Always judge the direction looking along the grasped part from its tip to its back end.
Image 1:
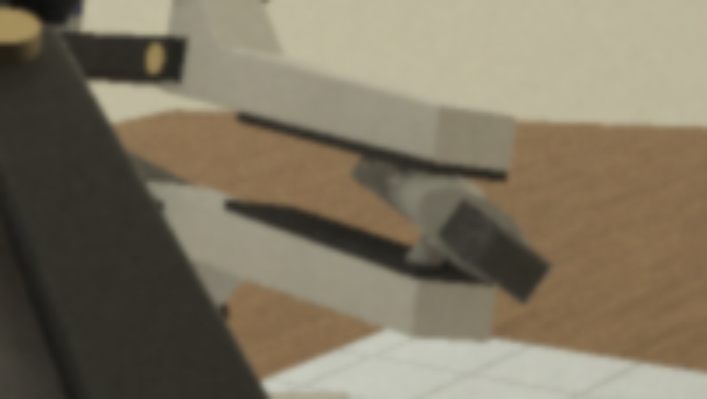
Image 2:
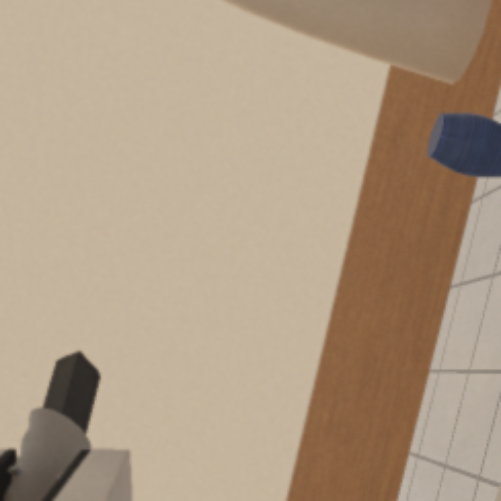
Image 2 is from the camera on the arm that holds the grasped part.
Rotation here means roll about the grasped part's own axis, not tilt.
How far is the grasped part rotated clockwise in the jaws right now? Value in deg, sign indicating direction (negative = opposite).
27
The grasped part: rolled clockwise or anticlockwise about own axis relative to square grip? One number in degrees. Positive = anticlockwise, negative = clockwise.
-27
